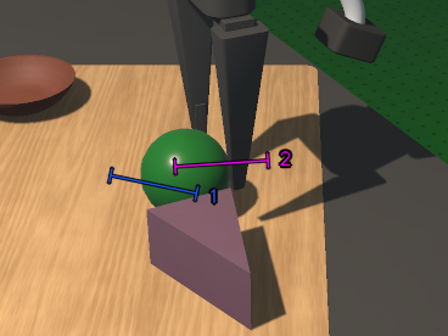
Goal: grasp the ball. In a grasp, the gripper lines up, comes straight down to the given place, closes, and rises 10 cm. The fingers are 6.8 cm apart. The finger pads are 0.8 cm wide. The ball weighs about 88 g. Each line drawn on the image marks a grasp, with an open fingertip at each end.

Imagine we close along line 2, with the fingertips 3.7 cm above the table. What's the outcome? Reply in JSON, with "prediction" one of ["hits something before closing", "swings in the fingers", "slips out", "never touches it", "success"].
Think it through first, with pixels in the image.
Open fingertips: (175, 166) and (267, 160)
Way in: a finger hits the ball at (173, 136).
Answer: {"prediction": "hits something before closing"}
